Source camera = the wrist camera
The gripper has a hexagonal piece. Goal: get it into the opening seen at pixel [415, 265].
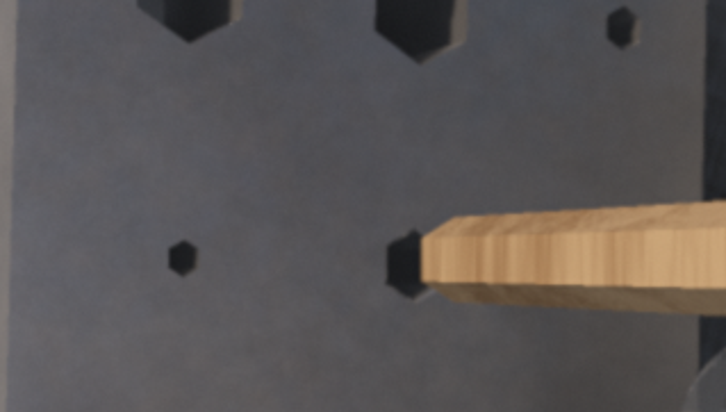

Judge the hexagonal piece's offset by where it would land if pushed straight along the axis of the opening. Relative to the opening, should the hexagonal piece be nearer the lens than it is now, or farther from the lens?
Farther

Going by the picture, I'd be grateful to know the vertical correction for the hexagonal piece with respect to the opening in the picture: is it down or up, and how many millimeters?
Down, 0.7 mm
